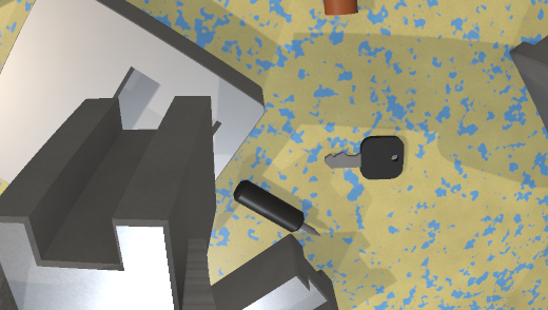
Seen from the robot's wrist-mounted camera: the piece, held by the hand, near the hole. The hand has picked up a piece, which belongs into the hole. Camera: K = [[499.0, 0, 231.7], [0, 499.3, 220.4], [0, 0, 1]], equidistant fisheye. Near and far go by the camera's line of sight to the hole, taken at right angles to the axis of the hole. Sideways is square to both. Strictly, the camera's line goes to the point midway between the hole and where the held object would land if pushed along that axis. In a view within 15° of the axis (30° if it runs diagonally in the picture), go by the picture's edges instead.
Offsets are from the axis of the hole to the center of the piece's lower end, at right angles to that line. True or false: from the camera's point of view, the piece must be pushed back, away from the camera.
True
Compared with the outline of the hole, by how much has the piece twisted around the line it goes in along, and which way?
Anticlockwise, 35°.
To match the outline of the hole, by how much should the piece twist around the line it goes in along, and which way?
Clockwise, 35°.
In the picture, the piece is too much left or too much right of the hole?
Too much right
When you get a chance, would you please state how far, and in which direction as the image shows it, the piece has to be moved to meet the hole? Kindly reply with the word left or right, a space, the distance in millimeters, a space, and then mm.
left 4.2 mm
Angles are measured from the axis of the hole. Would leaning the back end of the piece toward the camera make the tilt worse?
No
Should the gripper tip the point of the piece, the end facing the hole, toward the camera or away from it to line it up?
Away from it
